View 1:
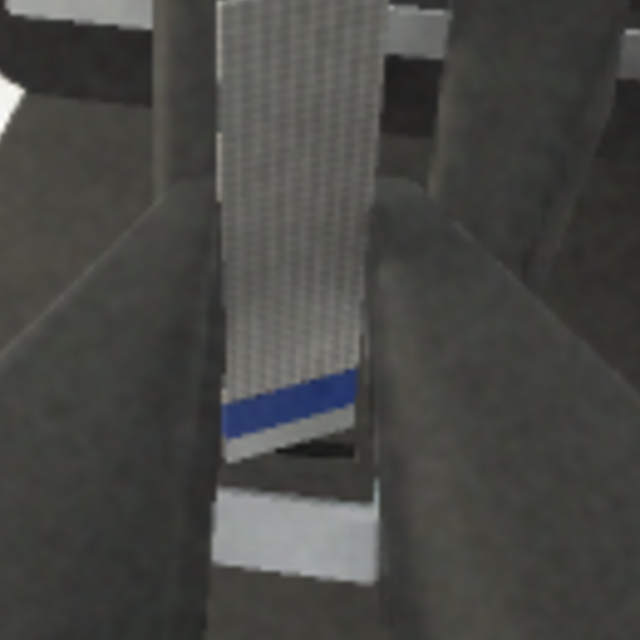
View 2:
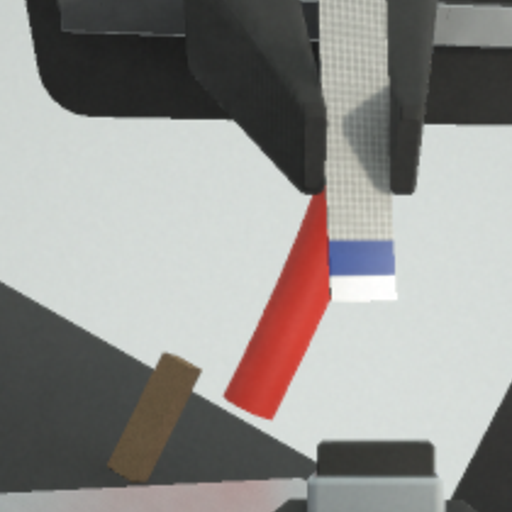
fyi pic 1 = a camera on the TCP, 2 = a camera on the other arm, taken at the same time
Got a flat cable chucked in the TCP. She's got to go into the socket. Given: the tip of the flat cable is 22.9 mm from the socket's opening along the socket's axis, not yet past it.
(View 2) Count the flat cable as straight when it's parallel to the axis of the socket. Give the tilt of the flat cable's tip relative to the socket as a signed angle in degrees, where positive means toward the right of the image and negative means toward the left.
+2°
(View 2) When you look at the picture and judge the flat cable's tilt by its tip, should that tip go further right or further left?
The tip should go further left.
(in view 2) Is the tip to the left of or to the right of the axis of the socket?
Left
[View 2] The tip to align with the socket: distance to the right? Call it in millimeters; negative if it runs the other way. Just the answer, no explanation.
1.9
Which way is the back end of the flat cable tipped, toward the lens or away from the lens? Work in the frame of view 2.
Toward the lens
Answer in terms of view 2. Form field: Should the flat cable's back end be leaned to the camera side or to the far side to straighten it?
The back end should be leaned 4° to the far side.
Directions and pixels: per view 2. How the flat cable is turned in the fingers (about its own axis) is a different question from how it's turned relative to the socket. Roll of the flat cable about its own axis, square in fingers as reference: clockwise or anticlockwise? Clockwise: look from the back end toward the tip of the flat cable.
Anticlockwise
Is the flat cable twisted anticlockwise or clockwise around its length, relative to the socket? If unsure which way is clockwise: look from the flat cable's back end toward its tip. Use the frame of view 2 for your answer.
Anticlockwise
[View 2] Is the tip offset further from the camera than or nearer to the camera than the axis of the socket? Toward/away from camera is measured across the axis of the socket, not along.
Further
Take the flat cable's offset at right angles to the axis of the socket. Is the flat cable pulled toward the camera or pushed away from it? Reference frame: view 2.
pushed
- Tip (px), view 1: (289, 441)
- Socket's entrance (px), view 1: (291, 445)
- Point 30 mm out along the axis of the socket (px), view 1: (283, 300)
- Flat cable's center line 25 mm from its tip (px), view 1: (295, 283)
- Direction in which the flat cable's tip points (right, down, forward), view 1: [-0.01, 0.73, 0.68]
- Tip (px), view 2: (363, 300)
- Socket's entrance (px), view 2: (375, 442)
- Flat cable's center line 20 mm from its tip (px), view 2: (359, 178)
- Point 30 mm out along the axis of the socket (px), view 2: (375, 248)
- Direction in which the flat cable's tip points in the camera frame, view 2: [0.04, 0.99, 0.11]
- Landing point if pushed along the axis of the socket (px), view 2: (363, 436)
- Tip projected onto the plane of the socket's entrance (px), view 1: (295, 541)
